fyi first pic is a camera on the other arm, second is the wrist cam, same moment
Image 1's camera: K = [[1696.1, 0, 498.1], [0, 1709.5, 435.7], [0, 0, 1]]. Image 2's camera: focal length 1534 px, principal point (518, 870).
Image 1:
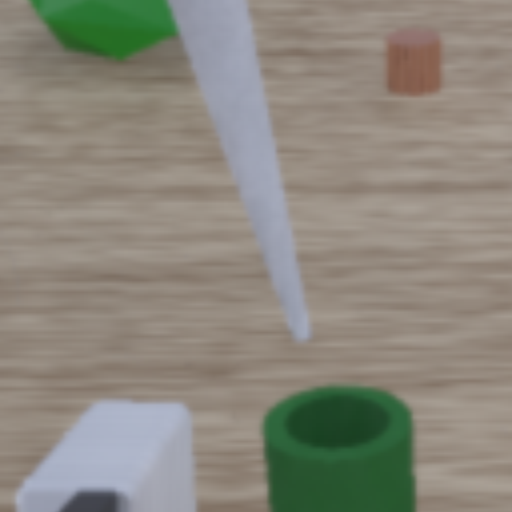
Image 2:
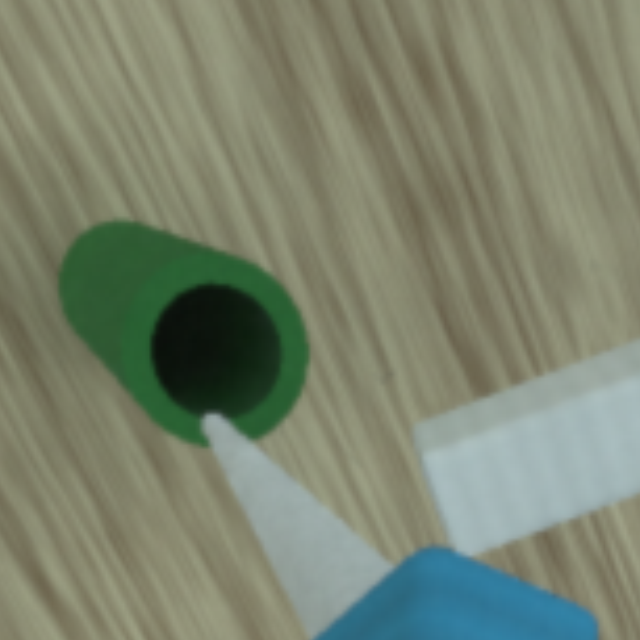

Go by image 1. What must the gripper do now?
Tilt the held dropper's back end 10° right, pivoting on its tip. Move the held dropper 3.0 mm right and 3.9 mm towards the camera. Then slide it straight in.

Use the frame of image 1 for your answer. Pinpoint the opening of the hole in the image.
(337, 421)

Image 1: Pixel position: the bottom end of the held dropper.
(302, 336)

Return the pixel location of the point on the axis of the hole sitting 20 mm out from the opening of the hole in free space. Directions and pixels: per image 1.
(326, 242)

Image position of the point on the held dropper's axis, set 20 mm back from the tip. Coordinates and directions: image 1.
(251, 155)

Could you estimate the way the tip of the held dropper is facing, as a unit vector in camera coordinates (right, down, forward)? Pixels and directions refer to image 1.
[0.19, 0.84, 0.51]

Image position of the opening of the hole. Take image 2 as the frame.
(217, 353)

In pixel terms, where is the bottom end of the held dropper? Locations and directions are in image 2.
(213, 425)

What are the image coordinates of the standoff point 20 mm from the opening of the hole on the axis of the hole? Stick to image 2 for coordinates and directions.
(264, 385)

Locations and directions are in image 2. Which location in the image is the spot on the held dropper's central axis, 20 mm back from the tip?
(285, 517)

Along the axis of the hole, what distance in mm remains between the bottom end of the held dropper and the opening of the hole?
8.0 mm

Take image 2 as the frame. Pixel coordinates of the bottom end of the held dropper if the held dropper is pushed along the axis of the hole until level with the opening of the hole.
(197, 410)

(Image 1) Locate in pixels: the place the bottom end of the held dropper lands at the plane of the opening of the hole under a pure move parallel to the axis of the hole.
(307, 404)

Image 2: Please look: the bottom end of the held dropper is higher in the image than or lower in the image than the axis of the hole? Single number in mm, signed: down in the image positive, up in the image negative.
+4.5
